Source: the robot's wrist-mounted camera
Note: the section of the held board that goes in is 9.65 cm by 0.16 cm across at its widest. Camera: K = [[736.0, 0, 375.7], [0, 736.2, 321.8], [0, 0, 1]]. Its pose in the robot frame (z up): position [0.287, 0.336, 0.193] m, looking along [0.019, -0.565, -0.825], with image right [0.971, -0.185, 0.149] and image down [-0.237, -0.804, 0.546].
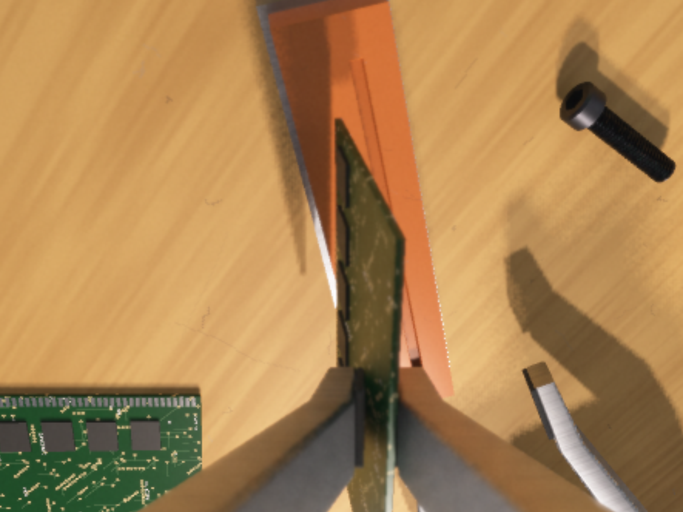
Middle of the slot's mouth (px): (392, 244)
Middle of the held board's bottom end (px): (338, 300)
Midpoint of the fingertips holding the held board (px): (376, 401)
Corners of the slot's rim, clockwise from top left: (350, 66), (363, 62), (425, 379), (414, 382)
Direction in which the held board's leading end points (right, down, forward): [-0.19, -0.52, 0.84]
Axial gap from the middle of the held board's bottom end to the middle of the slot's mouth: 9 mm
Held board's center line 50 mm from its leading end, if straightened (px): (364, 426)
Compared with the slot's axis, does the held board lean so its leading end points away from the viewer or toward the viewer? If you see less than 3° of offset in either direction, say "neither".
neither
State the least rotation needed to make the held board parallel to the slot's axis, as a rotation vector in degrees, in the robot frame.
[1, -3, 0]
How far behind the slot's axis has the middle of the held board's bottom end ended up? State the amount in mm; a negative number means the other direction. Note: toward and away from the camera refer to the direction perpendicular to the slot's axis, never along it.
7
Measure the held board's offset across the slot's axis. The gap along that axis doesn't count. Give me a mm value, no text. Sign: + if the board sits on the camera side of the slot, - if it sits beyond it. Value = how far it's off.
-7
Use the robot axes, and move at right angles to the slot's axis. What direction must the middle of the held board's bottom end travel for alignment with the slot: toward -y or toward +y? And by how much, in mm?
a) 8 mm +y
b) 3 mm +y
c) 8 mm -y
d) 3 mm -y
a
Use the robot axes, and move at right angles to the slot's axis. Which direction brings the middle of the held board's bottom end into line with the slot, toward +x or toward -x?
+x
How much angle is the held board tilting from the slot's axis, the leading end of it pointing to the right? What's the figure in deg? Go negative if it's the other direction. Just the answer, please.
-3
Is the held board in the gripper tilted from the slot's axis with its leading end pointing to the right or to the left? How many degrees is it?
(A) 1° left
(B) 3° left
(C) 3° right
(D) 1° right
B
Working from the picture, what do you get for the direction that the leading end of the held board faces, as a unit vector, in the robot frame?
[-0.05, -0.02, -1.00]
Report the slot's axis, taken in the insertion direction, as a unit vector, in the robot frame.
[0.00, 0.00, -1.00]
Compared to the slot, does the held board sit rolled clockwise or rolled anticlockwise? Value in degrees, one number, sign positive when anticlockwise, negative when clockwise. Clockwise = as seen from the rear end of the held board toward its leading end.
-12
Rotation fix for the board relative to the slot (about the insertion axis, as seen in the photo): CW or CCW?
CCW
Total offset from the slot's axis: 19 mm
